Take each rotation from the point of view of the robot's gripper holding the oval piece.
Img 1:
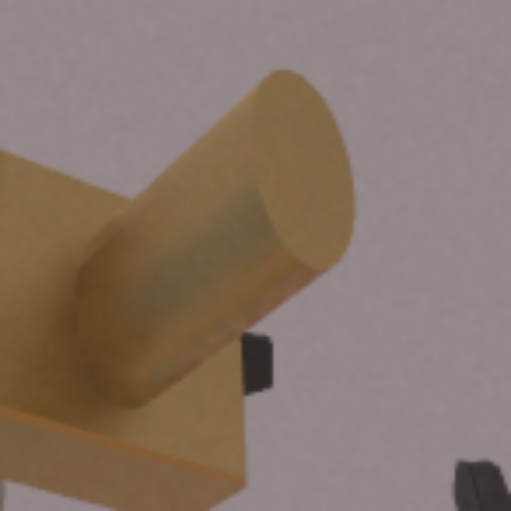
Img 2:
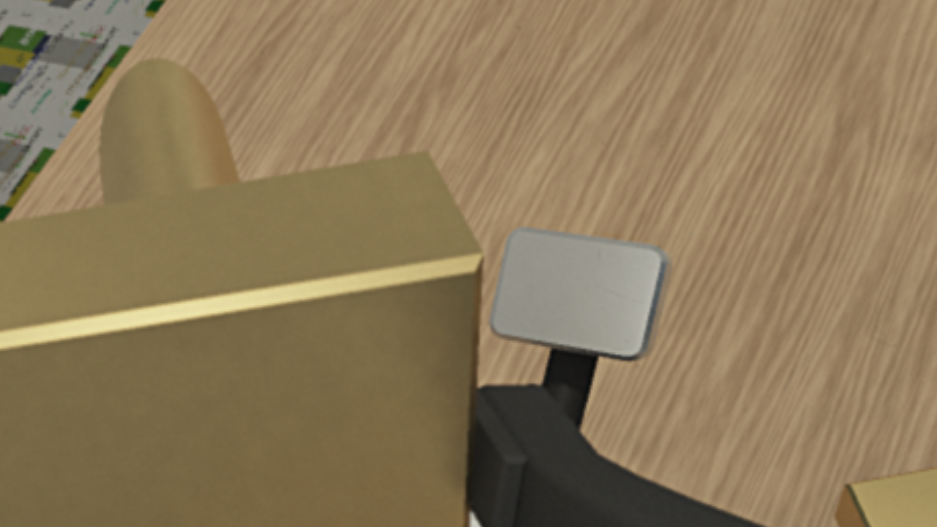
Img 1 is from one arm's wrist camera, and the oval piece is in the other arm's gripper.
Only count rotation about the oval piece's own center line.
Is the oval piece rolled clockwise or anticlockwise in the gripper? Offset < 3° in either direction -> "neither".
Anticlockwise
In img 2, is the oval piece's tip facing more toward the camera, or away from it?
Away
